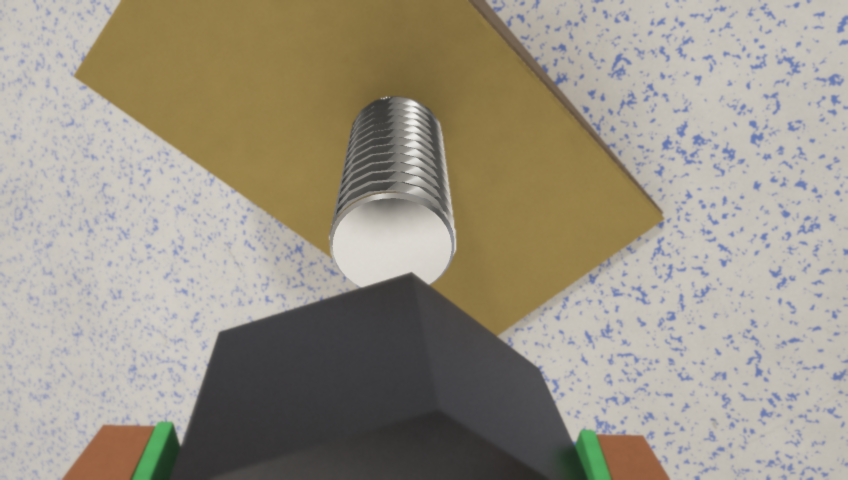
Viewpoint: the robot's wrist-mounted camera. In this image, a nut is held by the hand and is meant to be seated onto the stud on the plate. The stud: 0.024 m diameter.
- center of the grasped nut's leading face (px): [370, 417]
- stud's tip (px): [392, 249]
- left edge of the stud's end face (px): [332, 246]
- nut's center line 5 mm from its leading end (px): [372, 449]
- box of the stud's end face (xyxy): [332, 198, 451, 294]
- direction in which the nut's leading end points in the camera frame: [-0.12, -0.47, 0.87]
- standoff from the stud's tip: 37.3 mm
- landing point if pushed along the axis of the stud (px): [381, 246]
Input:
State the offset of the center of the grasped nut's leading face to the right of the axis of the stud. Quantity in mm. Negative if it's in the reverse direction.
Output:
-2.0
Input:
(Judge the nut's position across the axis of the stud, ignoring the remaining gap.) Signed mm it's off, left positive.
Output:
2.0 mm
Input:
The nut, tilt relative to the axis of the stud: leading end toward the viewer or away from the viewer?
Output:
away
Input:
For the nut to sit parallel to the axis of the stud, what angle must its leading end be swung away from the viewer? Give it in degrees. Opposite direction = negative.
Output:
-7
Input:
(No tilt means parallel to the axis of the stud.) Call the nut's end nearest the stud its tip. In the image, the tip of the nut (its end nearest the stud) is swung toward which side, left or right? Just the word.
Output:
left
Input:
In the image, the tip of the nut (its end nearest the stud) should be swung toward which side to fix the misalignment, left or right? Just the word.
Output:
right
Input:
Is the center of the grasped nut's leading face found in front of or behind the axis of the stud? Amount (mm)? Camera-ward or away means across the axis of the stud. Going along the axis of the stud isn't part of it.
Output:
in front, 0.4 mm
